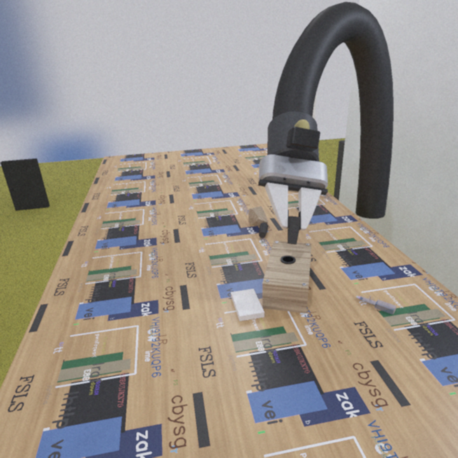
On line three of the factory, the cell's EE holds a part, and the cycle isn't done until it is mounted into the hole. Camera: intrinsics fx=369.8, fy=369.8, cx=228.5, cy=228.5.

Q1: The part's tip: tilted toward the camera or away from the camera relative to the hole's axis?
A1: Toward

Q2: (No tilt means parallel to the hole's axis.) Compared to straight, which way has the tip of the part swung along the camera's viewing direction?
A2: Toward the camera

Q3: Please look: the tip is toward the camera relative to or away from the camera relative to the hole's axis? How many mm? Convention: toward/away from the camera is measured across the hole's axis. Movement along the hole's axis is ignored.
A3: Unclear from this view: probably between 16 mm toward and 4 mm toward. I'd look again from closer, or from another side.

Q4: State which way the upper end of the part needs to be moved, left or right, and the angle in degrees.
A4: Left, 4 degrees

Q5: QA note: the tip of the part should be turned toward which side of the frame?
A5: Right

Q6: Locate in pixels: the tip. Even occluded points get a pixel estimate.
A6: (291, 243)

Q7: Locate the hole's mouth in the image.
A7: (288, 259)

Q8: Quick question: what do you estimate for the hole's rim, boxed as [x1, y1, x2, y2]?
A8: [282, 256, 293, 262]

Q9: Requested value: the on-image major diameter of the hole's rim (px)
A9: 11 px

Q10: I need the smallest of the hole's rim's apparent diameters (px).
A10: 6 px

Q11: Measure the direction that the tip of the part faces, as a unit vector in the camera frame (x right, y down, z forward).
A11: [-0.12, 0.99, -0.07]

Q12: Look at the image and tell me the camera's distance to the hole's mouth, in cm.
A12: 52.3 cm

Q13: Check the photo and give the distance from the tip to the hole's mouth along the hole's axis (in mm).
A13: 30 mm

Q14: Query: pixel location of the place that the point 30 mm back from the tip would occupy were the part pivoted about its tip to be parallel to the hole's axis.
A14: (292, 223)

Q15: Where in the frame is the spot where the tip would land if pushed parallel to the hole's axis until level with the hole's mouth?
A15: (291, 263)
